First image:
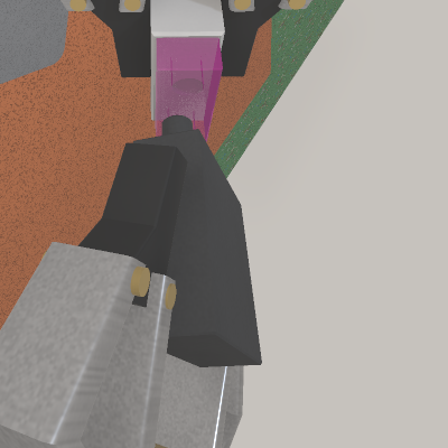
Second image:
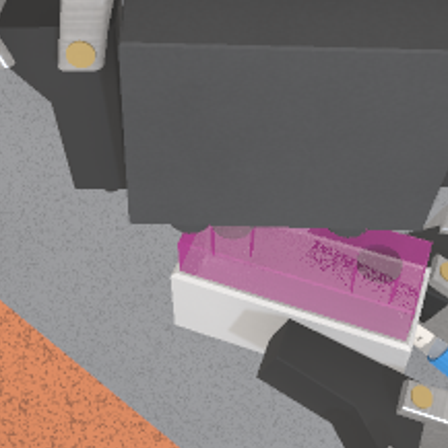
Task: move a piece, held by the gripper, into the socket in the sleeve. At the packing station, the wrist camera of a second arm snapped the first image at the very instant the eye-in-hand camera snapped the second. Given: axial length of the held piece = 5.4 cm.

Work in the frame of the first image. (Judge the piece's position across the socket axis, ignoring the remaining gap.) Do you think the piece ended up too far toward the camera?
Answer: No
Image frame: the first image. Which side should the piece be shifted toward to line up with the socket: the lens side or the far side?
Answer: the lens side
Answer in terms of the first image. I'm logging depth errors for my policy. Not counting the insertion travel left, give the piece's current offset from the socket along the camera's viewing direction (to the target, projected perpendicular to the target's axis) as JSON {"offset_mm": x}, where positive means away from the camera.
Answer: {"offset_mm": 7.3}
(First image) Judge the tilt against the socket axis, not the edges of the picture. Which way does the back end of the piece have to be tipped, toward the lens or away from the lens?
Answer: Away from the lens
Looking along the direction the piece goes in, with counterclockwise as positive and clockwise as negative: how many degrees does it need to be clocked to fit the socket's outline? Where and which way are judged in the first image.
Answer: -19.9°
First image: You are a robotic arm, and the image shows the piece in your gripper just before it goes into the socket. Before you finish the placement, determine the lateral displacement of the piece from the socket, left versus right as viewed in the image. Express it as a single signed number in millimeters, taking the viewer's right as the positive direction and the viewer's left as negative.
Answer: +1.4 mm
